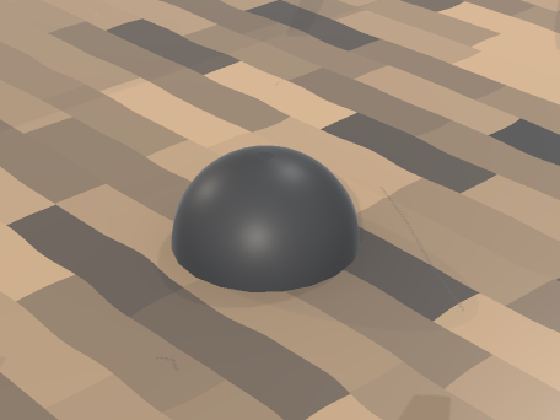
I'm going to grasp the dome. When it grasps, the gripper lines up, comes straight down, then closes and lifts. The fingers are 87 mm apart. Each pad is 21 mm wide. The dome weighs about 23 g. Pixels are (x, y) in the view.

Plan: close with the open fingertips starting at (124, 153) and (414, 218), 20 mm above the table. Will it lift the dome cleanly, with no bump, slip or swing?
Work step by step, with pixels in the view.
Way in: clear.
The fingers overlap it by 7 mm from their tips.
They meet a corner or a slope.
That's too steep for friction to hold.
Answer: No
